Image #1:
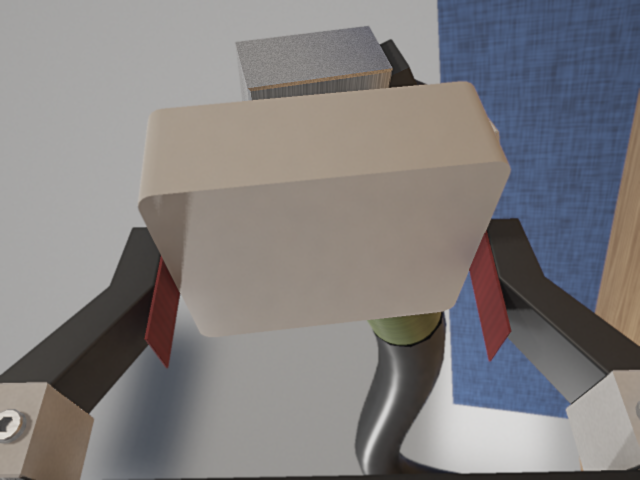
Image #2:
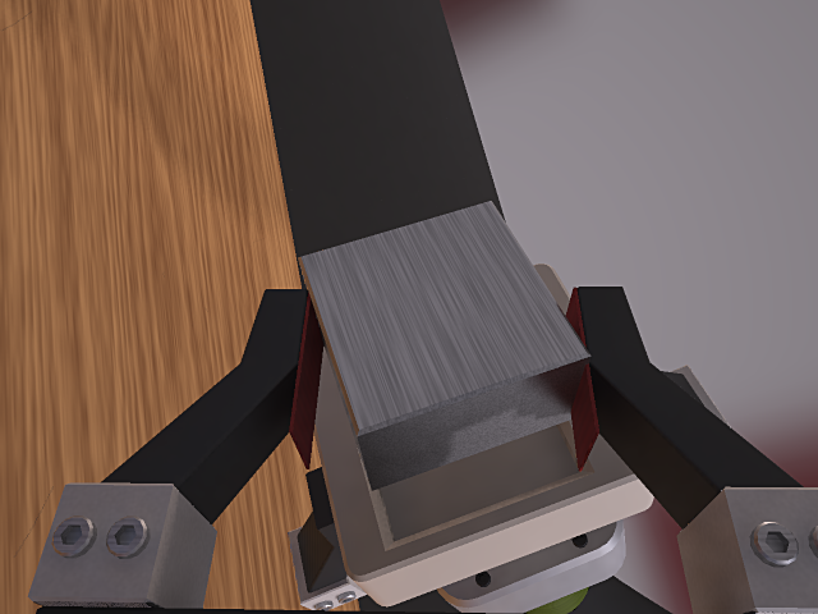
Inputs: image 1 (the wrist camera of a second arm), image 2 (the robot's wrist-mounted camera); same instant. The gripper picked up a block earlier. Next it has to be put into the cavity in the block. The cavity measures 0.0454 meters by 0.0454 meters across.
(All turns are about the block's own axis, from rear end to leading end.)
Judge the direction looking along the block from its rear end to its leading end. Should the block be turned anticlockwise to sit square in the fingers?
No

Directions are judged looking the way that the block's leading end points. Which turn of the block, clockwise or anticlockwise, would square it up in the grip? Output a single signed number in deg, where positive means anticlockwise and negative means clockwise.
-21

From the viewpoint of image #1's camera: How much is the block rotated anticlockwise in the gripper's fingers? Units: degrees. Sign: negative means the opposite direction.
-21
